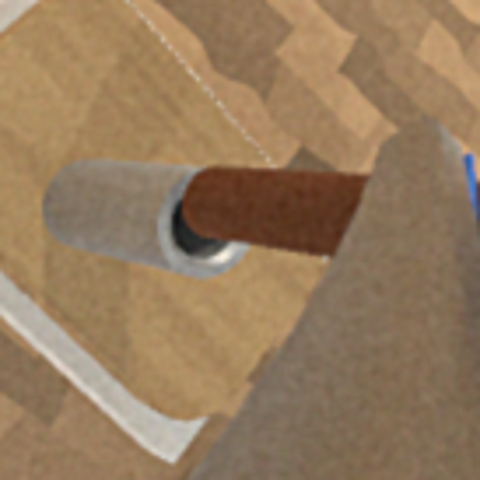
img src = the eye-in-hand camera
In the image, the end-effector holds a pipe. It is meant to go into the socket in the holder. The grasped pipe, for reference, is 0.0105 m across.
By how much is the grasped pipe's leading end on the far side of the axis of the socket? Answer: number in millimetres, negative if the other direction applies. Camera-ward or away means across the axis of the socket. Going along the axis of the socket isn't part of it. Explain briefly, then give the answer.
Tip at (214, 201), socket at (208, 222)
Gap along the axis ≈ 7.2 mm
Pushed straight in, it lands at (192, 198)
Its miss has a component of 20.2 px toward the camera
Scale that way ≈ 5.83 px/mm
Offset = 20.2 / 5.83 = 3.5 mm
Final answer: -3.5

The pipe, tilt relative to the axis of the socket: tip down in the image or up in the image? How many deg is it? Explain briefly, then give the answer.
Tip at (214, 201)
30 mm back along its center line: (327, 214)
If it were straight, that would be at (327, 215)
The difference has a component of 0.9 px up in the image
At about 8.19 px/mm, that's 0.9 / 8.19 = 0.1 mm
Its tail end leans asin(0.1 / 30) = 0° that way
Final answer: 0 deg
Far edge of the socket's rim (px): (240, 226)
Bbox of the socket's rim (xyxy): [174, 184, 240, 260]
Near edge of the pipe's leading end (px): (182, 196)
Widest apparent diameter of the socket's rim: 76 px
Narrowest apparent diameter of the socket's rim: 65 px
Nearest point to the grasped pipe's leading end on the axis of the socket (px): (231, 225)
